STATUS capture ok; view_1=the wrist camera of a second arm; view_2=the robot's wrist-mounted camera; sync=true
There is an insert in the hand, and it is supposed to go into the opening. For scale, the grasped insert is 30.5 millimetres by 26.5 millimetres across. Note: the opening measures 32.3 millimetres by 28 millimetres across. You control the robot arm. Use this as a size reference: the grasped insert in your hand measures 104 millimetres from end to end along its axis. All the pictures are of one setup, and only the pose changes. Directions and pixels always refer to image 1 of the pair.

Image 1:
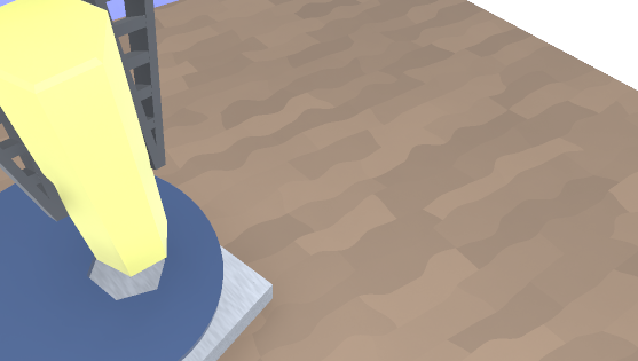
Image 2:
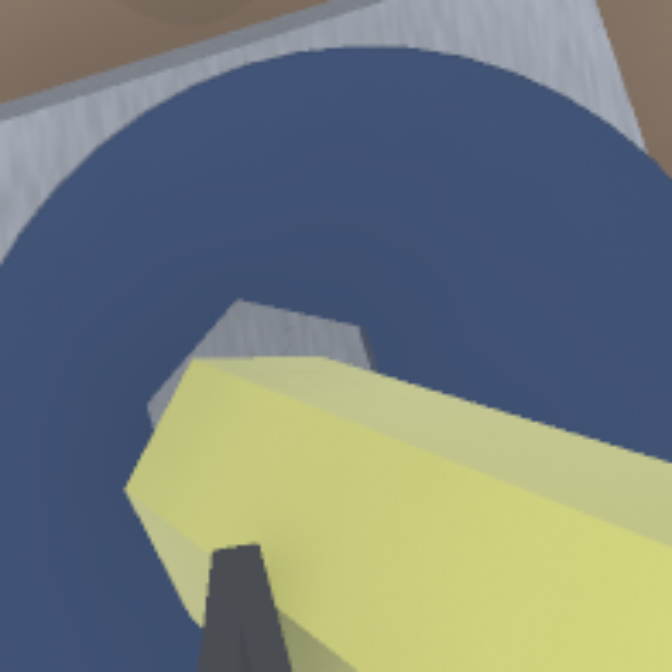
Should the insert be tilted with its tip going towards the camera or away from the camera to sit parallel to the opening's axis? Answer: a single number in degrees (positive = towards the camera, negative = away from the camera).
7
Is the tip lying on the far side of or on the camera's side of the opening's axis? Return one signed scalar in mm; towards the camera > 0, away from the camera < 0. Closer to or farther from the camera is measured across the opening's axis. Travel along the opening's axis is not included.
-4
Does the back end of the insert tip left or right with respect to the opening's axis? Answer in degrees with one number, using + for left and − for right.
8
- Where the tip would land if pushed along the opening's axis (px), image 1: x=134, y=255
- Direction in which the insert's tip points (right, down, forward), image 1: [-0.02, 0.40, 0.92]

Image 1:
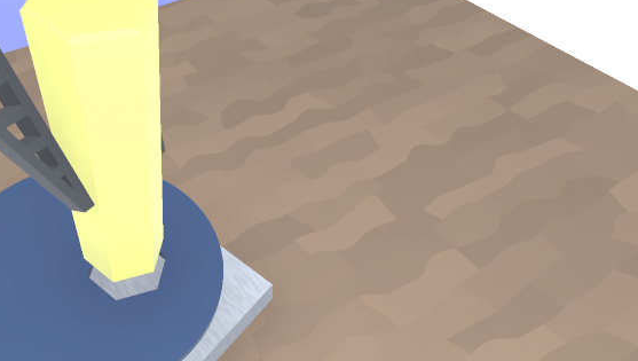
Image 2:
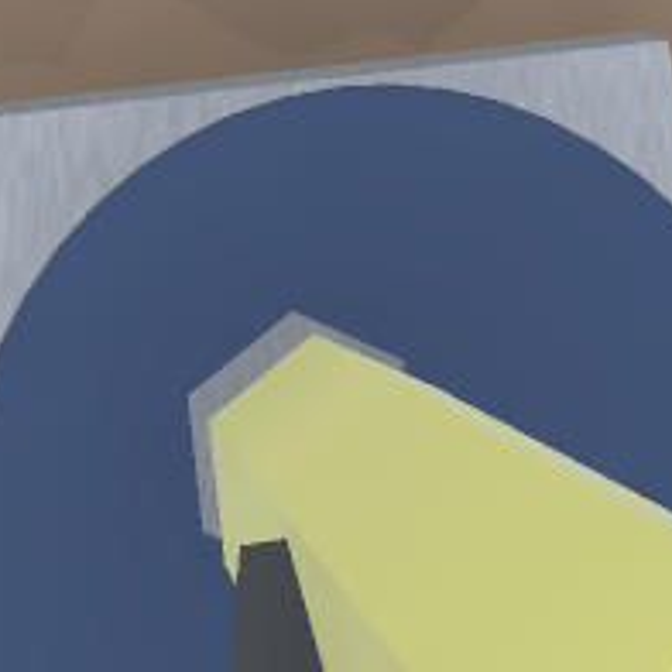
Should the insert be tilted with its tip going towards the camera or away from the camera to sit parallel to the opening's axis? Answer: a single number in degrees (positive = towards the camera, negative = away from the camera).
0
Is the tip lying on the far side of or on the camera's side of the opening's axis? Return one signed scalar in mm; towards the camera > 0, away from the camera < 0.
0
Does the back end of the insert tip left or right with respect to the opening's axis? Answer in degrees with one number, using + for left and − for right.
0
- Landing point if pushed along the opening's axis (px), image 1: x=126, y=264
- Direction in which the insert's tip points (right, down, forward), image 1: [-0.13, 0.52, 0.84]

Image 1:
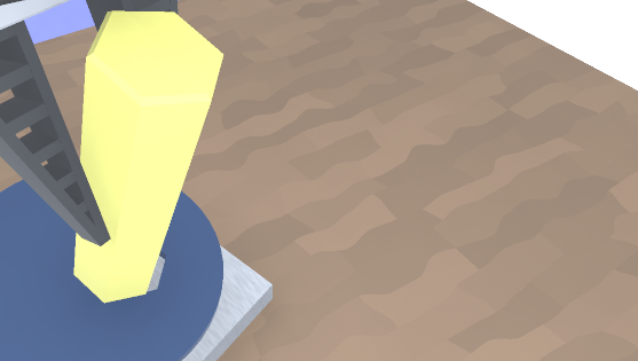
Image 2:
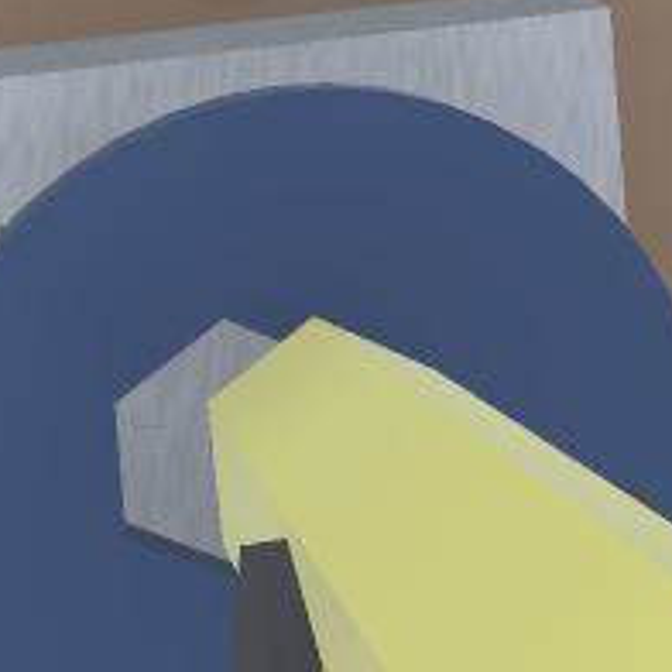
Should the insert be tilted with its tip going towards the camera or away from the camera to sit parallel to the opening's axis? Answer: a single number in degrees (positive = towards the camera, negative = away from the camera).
6
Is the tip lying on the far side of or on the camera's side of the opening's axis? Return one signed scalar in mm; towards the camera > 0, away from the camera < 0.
8
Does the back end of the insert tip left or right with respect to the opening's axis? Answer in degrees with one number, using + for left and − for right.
-9
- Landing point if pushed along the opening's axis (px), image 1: x=118, y=283
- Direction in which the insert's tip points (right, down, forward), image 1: [-0.31, 0.45, 0.84]
